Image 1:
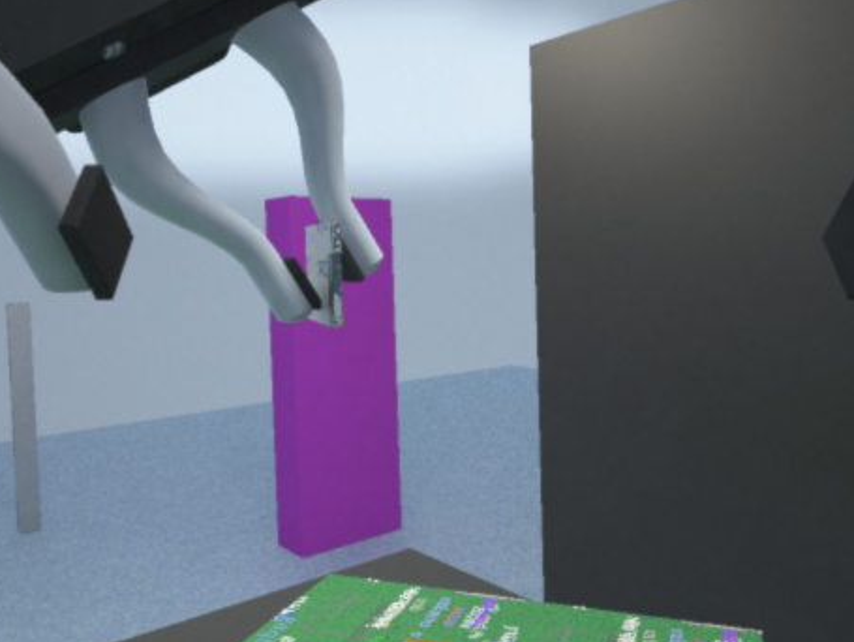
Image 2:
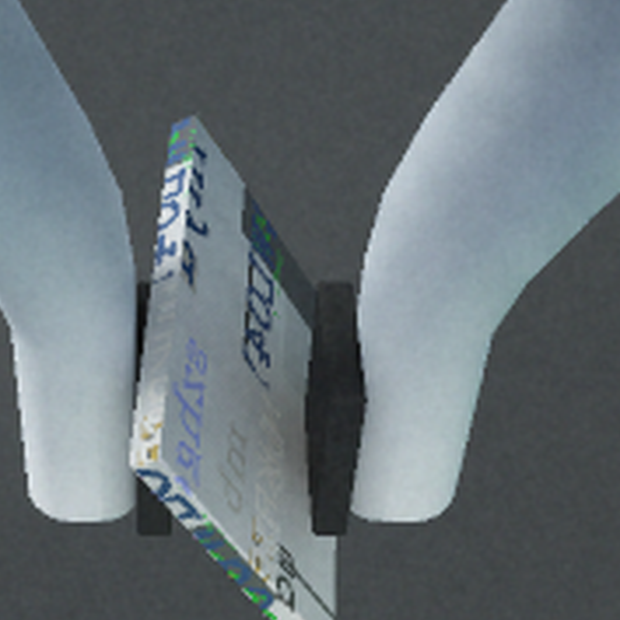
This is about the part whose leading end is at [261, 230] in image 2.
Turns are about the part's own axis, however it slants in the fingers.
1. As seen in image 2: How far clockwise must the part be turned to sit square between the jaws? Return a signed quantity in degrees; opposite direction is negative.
31
